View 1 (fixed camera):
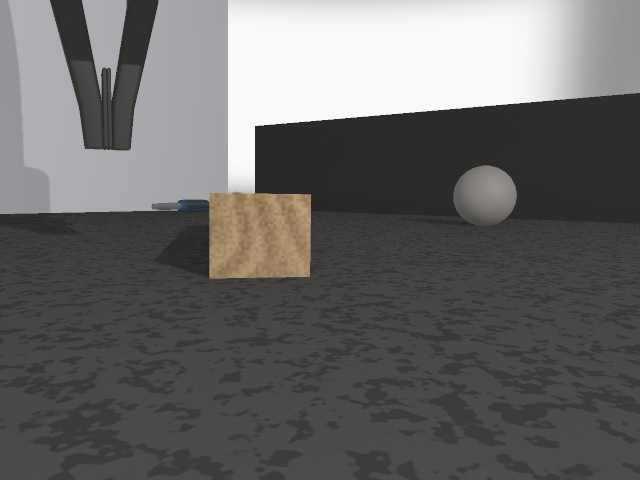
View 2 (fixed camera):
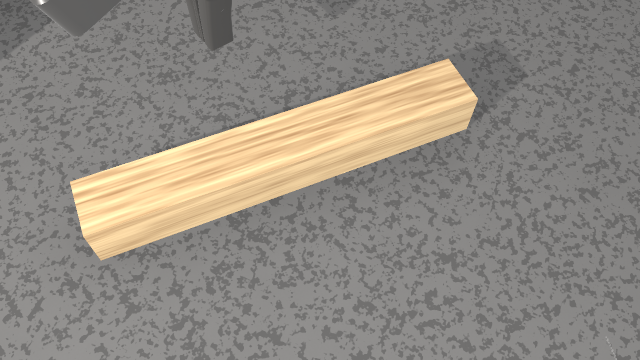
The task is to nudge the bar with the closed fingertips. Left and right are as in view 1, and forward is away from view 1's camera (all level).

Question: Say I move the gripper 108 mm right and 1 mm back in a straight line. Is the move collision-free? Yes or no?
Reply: Yes
